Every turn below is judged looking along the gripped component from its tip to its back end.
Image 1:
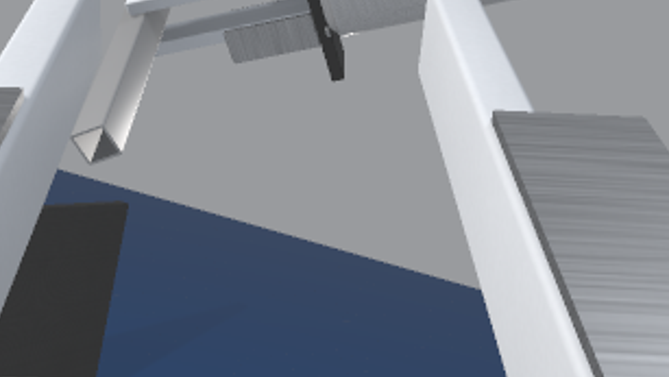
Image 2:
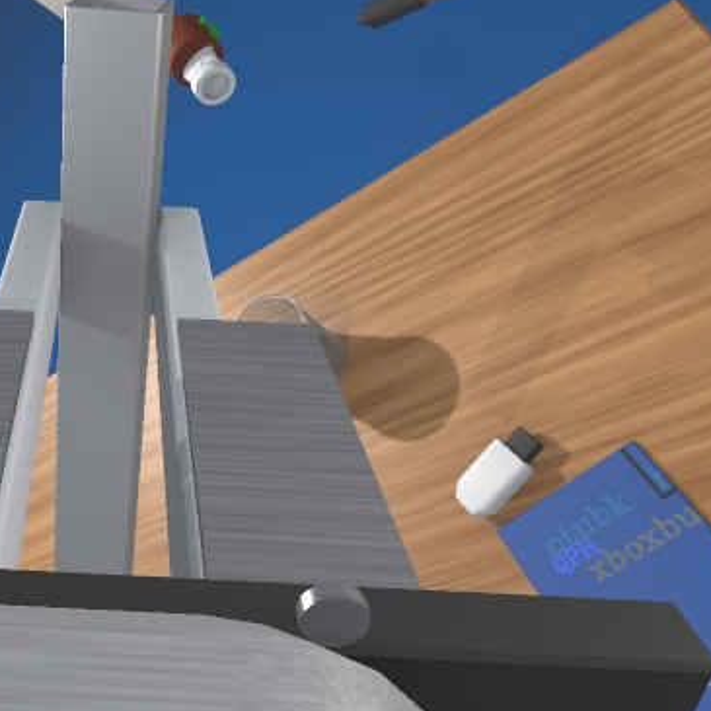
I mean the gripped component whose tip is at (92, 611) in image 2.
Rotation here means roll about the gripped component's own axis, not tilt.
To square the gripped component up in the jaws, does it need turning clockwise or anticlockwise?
clockwise
